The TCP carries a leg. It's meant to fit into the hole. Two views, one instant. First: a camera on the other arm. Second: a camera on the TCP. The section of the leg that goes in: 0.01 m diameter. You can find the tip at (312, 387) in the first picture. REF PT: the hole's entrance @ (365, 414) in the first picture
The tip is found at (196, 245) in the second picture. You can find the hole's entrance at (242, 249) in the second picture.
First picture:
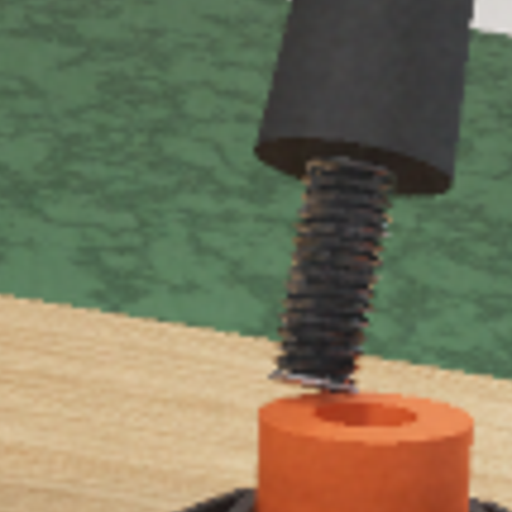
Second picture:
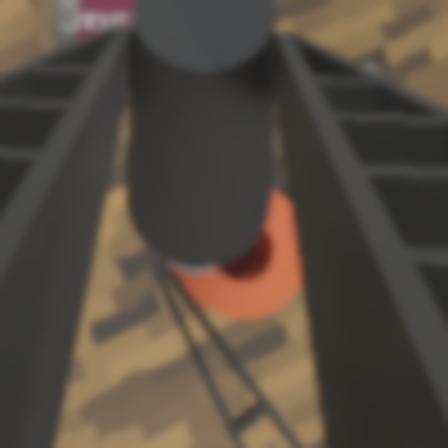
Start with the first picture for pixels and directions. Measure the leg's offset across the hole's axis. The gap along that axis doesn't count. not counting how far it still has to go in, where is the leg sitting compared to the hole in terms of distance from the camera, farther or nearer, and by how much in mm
farther, 5.1 mm

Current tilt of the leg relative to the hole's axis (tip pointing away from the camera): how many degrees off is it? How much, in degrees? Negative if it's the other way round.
-15

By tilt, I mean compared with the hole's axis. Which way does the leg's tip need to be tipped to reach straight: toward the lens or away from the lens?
Away from the lens, by 15°.

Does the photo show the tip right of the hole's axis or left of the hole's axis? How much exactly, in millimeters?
5.5 mm left

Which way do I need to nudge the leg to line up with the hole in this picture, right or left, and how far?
Right, 5.5 mm
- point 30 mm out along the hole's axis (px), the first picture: (378, 106)
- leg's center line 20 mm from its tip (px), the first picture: (347, 201)
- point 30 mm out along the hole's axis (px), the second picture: (266, 247)
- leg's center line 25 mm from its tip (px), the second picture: (198, 189)
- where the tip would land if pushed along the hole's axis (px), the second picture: (196, 245)
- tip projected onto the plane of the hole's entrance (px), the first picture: (312, 401)
